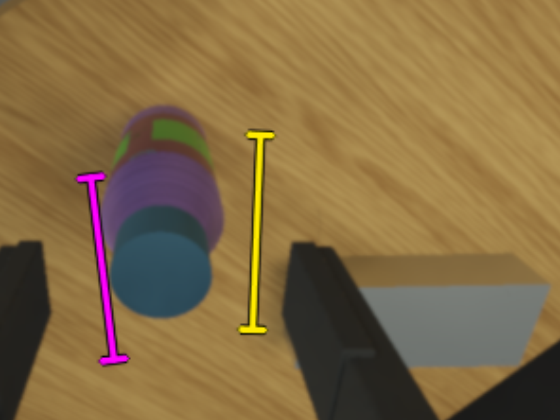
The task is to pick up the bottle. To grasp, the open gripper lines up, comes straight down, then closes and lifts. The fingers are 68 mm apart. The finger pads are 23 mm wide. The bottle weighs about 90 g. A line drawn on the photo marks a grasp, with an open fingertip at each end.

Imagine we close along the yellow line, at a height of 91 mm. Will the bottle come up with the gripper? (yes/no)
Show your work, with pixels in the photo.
Open fingertips: (260, 135) and (252, 329)
Way in: clear.
Between the pads: nothing. They close 3 mm to the side of it.
Answer: no
